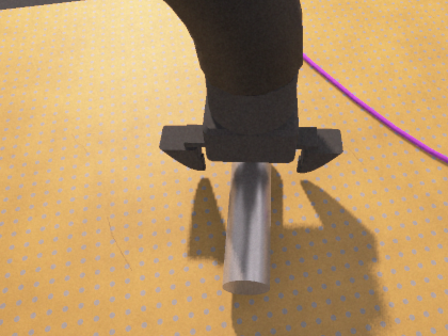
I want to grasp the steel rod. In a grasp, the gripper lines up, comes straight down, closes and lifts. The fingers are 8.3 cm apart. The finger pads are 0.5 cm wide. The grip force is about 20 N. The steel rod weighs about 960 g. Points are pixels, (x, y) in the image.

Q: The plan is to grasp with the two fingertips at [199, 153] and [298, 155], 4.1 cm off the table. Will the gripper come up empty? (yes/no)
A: yes
